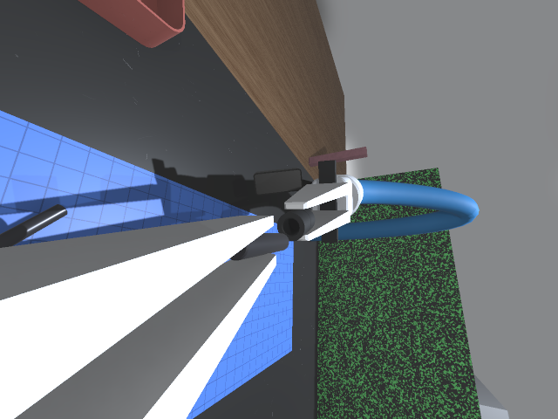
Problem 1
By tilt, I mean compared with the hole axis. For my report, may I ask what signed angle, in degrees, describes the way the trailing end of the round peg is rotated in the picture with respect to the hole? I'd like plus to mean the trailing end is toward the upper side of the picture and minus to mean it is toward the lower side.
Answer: +14°
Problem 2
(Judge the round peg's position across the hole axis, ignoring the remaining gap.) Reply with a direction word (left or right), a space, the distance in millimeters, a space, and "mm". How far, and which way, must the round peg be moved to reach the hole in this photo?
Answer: right 2.6 mm
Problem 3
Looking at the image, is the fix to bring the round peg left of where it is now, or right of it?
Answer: The fix is to bring it right.
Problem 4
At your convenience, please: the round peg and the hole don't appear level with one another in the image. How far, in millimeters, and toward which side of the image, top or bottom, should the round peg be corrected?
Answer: Toward the top, 7.0 mm
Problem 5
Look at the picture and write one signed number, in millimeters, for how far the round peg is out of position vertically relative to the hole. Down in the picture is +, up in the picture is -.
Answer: +7.0 mm
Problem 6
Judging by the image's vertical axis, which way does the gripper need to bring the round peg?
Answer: Up
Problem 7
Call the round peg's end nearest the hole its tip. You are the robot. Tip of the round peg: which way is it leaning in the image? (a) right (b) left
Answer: b
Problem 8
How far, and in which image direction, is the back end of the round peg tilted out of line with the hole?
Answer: 4° to the right
